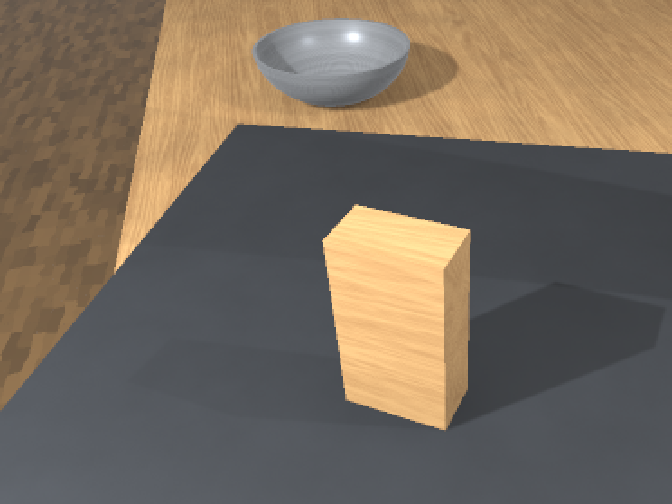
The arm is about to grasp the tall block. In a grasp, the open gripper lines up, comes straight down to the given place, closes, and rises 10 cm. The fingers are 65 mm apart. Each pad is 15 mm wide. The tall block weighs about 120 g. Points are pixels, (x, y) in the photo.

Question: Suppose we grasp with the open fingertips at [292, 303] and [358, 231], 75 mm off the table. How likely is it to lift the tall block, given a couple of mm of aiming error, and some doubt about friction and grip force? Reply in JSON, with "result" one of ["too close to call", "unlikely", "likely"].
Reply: {"result": "too close to call"}
